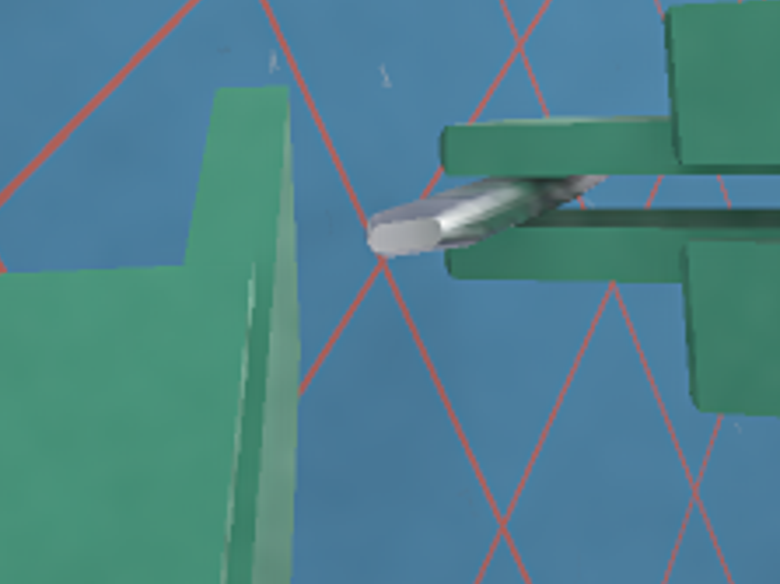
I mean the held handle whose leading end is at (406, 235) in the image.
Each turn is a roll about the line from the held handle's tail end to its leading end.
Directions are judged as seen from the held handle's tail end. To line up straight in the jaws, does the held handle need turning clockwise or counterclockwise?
counterclockwise
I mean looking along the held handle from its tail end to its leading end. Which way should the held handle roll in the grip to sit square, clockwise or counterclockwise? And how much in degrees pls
counterclockwise, 7°
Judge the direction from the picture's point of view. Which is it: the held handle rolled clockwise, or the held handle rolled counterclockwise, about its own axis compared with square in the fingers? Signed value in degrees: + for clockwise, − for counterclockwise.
-7
